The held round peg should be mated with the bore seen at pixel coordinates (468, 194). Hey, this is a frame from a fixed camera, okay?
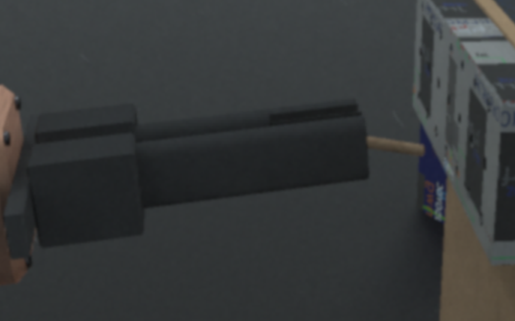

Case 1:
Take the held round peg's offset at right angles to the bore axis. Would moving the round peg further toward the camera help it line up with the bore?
Yes
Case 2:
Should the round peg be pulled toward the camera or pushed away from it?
pulled
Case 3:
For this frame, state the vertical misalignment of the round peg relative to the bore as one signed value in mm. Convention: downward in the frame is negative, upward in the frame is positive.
+16 mm
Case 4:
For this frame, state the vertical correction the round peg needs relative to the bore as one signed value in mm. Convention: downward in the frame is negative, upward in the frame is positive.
-16 mm
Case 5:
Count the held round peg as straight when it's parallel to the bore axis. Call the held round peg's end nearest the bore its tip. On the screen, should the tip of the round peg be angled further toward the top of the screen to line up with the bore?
Yes
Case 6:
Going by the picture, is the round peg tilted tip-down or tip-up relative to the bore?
tip-down
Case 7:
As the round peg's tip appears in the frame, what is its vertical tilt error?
Tip tilted down
